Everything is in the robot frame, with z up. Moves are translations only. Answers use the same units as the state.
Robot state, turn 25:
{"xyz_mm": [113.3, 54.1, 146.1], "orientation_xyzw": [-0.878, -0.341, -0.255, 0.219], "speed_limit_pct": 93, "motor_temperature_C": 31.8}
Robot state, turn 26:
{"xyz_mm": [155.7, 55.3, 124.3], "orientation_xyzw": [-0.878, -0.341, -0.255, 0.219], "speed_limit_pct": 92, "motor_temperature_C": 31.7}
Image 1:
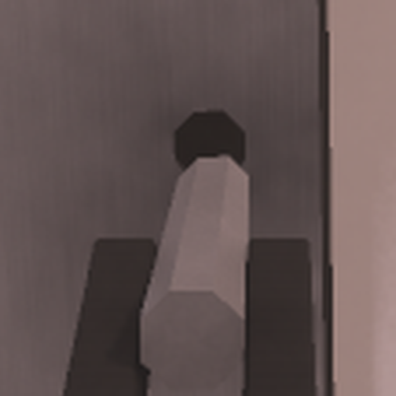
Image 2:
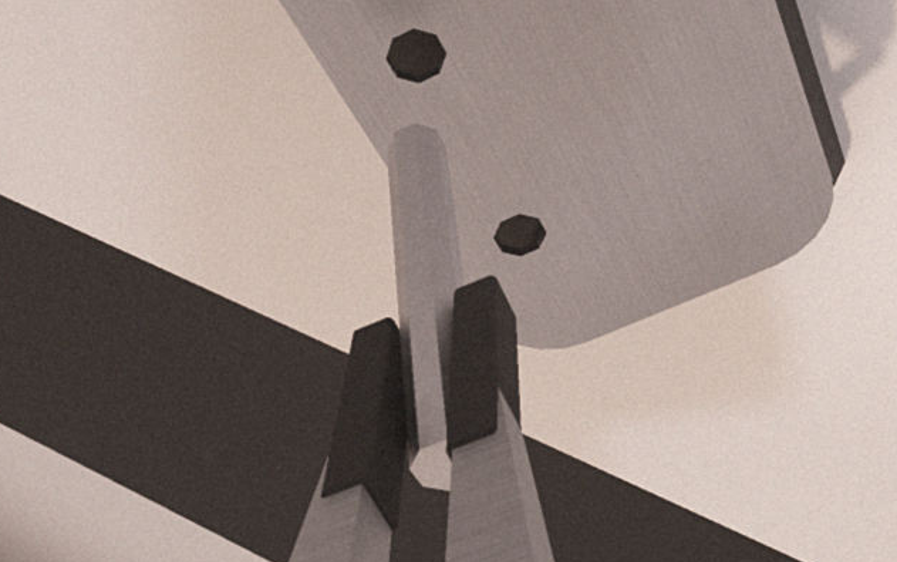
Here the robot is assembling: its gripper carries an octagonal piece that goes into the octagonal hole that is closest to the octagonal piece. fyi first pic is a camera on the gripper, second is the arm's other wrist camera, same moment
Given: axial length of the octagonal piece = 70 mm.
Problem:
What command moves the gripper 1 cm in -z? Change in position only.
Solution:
[0.0, 0.0, -10.0]

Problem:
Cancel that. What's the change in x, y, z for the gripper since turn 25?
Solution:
[42.4, 1.2, -21.8]
